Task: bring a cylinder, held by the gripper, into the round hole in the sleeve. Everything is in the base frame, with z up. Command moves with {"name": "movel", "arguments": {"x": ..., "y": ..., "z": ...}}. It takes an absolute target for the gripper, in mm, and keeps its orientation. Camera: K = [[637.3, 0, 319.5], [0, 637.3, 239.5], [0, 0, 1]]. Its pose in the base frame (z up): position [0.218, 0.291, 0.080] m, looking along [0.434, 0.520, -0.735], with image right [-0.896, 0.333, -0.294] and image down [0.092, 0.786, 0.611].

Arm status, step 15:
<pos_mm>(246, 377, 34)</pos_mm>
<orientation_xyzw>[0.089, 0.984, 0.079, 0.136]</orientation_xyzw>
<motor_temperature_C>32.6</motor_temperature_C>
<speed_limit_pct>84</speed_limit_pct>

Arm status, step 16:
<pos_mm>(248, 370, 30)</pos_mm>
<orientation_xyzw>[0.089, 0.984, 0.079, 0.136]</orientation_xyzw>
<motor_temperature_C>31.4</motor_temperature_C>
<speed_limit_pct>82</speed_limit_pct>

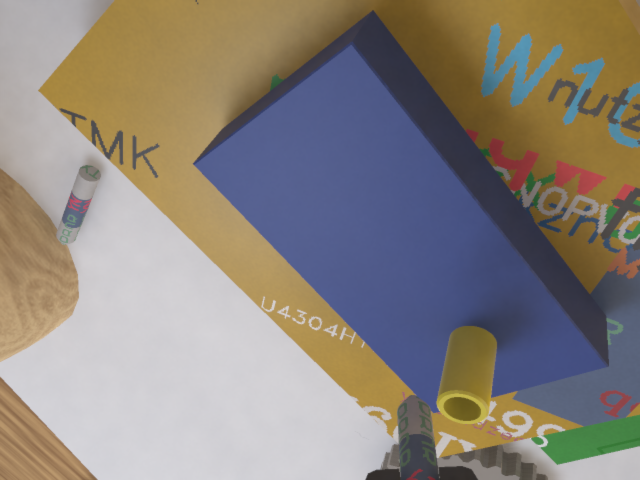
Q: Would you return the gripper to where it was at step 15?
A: {"name": "movel", "arguments": {"x": 246, "y": 377, "z": 34}}
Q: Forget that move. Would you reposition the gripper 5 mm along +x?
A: {"name": "movel", "arguments": {"x": 253, "y": 370, "z": 30}}
